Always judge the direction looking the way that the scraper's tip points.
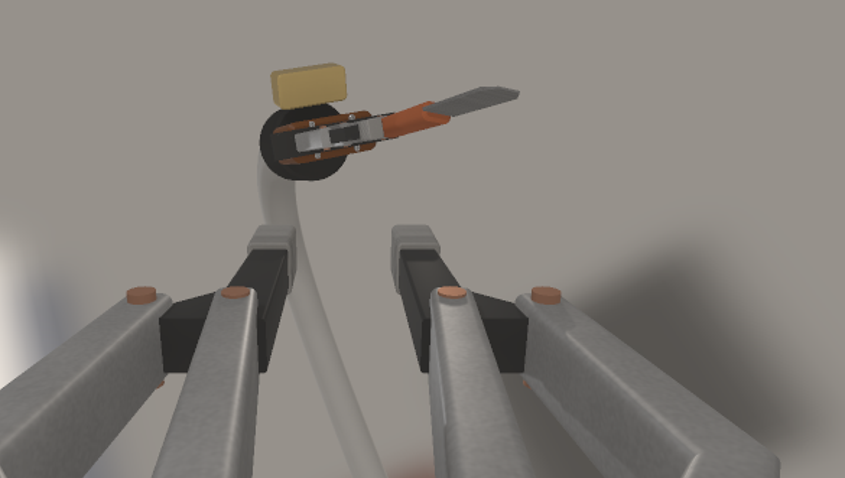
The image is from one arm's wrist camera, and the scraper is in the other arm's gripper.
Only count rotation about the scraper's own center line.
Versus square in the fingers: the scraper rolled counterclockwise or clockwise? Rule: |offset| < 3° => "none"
Counterclockwise
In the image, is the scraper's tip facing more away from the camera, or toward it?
Toward
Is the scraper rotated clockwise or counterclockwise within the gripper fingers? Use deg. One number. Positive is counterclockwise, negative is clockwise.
20
